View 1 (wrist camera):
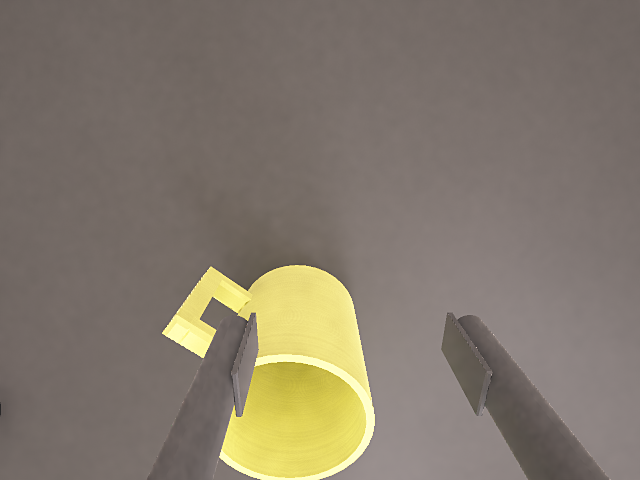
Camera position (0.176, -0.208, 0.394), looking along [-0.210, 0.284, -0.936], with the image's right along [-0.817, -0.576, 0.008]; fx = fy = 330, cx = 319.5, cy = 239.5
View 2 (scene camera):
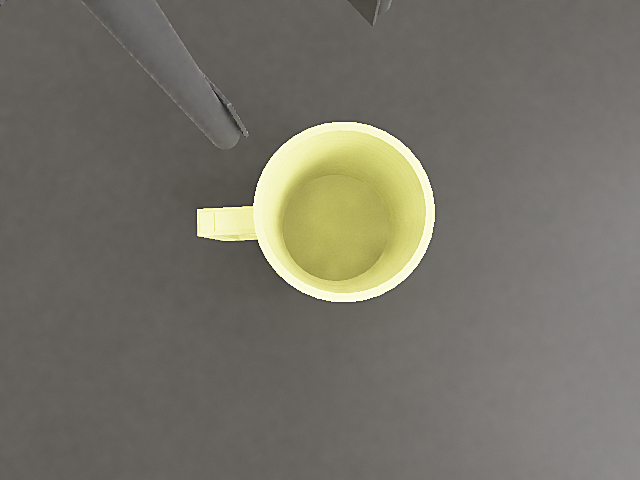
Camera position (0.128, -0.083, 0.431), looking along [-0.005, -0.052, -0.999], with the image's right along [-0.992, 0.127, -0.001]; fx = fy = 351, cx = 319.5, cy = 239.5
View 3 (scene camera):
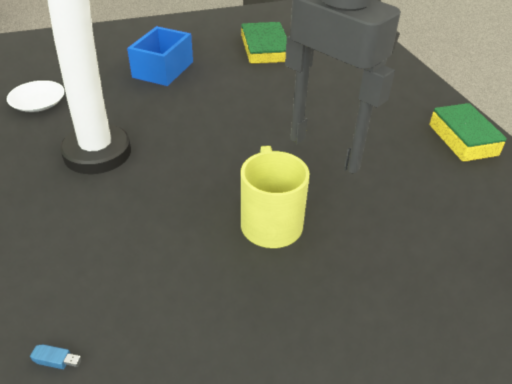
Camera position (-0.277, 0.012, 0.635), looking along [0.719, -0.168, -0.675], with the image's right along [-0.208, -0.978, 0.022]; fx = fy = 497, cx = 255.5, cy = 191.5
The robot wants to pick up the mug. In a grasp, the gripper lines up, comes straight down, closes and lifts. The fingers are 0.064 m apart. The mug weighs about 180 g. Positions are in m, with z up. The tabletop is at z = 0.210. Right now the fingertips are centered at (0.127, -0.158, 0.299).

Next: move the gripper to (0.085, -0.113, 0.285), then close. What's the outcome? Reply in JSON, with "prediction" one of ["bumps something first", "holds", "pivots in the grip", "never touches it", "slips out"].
{"prediction": "holds"}

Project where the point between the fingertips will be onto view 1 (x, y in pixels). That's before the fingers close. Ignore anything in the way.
(360, 425)

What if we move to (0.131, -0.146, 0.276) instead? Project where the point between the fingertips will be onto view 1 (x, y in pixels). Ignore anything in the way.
(318, 311)

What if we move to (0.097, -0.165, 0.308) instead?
(436, 376)

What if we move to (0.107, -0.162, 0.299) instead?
(401, 350)
